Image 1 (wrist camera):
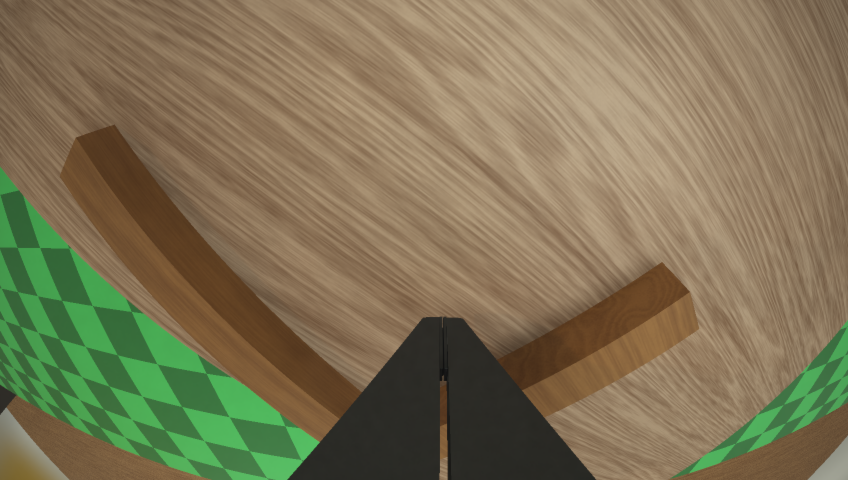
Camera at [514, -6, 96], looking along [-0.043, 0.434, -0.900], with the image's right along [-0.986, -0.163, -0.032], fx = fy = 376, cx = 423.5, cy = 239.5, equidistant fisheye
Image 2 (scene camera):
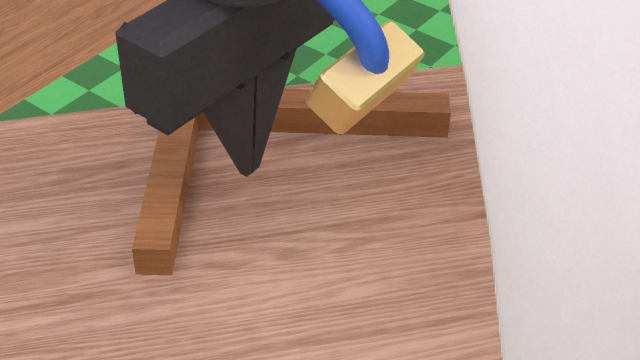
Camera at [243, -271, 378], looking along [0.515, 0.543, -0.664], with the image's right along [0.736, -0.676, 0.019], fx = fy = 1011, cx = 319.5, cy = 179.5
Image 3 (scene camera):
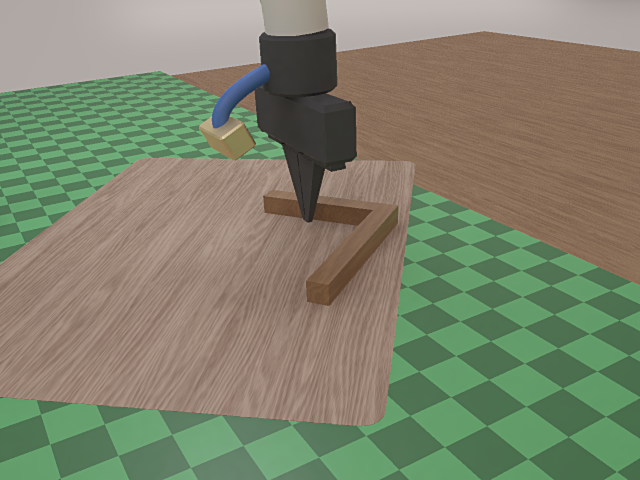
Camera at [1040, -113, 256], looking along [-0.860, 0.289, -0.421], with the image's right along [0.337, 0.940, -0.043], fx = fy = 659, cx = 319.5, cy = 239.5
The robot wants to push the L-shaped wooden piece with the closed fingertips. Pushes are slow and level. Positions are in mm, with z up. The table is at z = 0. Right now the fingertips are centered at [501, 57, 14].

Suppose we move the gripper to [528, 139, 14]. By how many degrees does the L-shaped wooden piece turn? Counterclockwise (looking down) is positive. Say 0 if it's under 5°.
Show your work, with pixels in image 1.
The push goes from [442, 322] to [340, 457].
In image 1, it goes mostly down.
The center of mass is at [359, 359]. Projected to the push's height, it's at [356, 370].
The push's line passes right of the center of mass.
Pushing down, right of the center of mass, turns it clockwise.
Answer: -13
